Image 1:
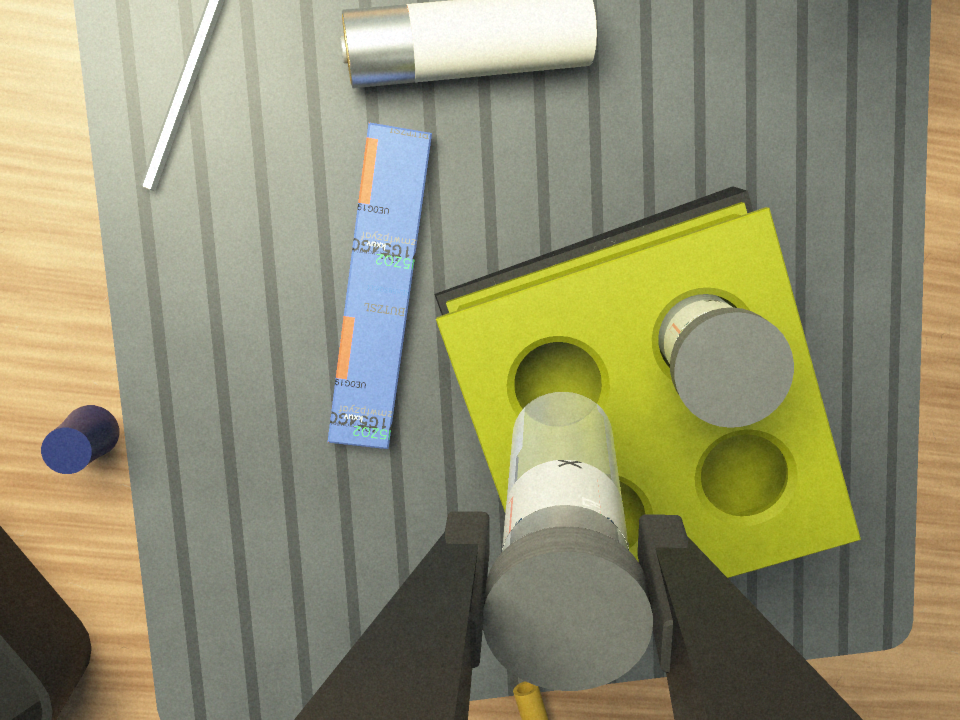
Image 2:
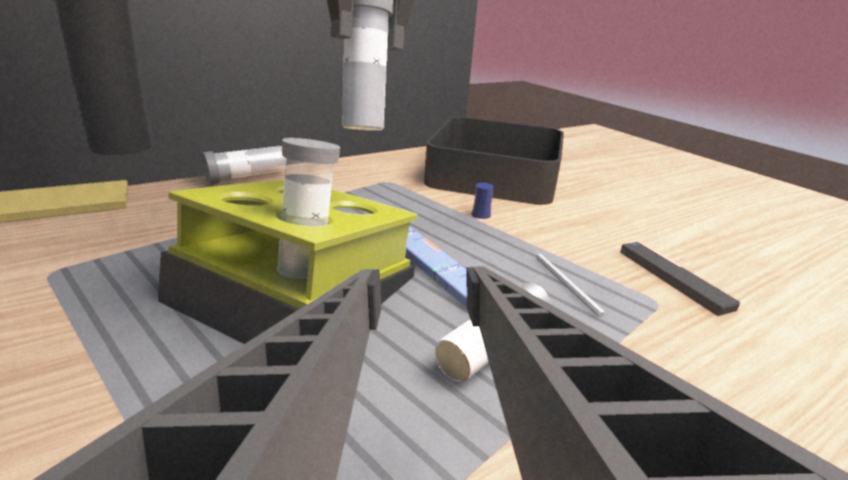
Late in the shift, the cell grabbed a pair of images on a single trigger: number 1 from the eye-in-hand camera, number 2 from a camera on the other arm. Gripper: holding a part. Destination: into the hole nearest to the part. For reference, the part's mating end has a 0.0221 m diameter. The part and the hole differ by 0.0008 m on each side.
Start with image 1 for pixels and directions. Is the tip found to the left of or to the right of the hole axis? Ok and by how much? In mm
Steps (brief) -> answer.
Tip at (562, 435), hole at (558, 386)
Gap along the axis ≈ 43.8 mm
Pushed straight in, it lands at (557, 387)
Its miss has a component of 0.4 px left
Scale that way ≈ 3.73 px/mm
Offset = 0.4 / 3.73 = 0.1 mm
Final answer: left, 0.1 mm
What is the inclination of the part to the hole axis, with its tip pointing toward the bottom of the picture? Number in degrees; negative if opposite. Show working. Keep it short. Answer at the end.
Tip at (562, 435)
50 mm back along its center line: (565, 566)
If it were straight, that would be at (570, 522)
The difference has a component of 45.3 px toward the bottom of the picture
At about 5.49 px/mm, that's 45.3 / 5.49 = 8.3 mm
Its rear end leans asin(8.3 / 50) = 10° that way, so its tip points toward the top of the picture
Final answer: -10
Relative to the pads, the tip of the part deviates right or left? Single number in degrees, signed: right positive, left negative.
1
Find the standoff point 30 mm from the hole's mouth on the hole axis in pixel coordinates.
(561, 417)
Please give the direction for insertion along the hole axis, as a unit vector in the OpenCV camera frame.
[0.05, -0.22, 0.97]
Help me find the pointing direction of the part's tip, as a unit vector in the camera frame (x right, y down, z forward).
[0.06, -0.38, 0.92]
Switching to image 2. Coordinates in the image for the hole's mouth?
(353, 207)
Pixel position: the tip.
(362, 128)
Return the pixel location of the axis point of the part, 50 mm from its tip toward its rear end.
(366, 29)
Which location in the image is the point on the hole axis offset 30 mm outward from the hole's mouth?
(359, 154)
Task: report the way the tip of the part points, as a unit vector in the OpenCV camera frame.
[-0.06, 0.98, 0.17]
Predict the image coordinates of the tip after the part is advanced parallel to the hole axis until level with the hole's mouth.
(353, 207)
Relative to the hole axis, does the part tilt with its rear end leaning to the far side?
yes
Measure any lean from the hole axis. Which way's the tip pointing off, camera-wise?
Toward the camera.
